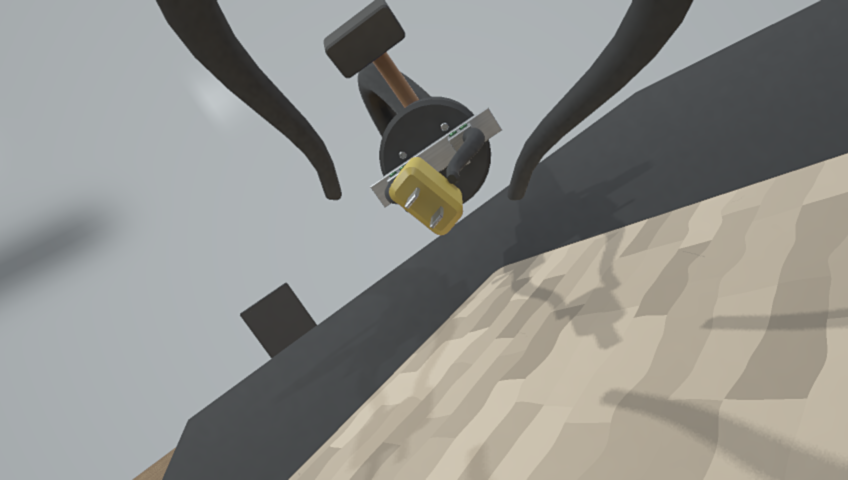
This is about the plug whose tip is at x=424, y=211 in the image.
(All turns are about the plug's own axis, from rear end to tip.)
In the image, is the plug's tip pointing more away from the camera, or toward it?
toward
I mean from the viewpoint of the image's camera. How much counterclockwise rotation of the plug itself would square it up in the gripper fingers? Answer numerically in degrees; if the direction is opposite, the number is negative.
-17
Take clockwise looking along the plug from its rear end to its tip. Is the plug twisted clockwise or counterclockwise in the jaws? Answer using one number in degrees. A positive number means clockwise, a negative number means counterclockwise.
17
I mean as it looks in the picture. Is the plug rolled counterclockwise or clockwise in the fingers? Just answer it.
counterclockwise
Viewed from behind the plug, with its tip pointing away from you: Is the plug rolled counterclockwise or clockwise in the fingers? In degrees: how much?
17° clockwise
